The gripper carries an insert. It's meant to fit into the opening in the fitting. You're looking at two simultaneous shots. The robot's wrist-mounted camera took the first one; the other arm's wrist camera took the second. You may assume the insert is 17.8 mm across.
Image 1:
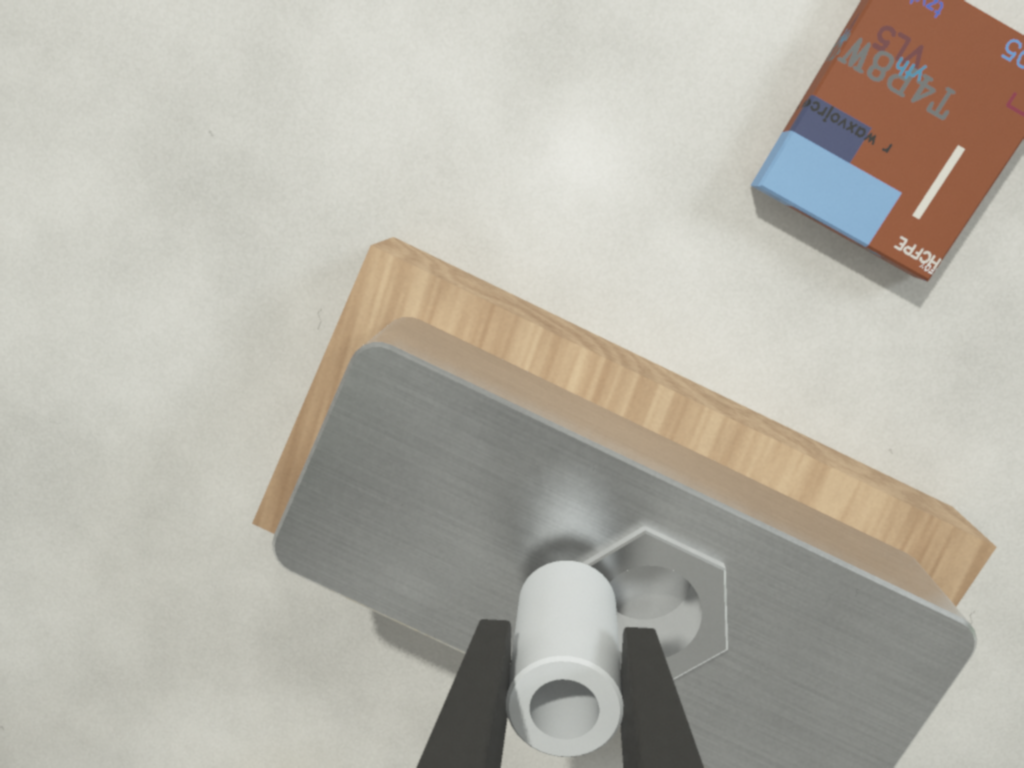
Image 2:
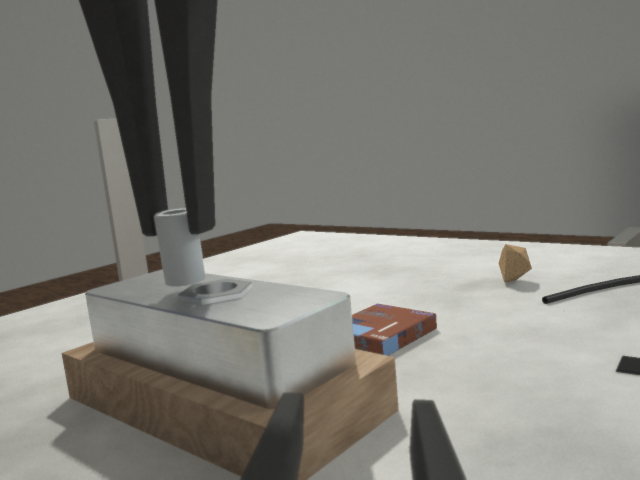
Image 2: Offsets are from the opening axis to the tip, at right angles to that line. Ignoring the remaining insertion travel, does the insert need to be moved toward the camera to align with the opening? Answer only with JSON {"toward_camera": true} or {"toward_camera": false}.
{"toward_camera": true}
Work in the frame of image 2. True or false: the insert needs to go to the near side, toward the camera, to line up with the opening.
True
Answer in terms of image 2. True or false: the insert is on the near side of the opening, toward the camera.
False
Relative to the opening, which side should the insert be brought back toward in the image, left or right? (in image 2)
Right
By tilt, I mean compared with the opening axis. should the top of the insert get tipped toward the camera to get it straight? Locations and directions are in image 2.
no
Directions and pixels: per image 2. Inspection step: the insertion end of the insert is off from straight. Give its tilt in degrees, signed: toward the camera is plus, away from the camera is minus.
-2°
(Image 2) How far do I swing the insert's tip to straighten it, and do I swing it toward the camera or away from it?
2°, toward the camera
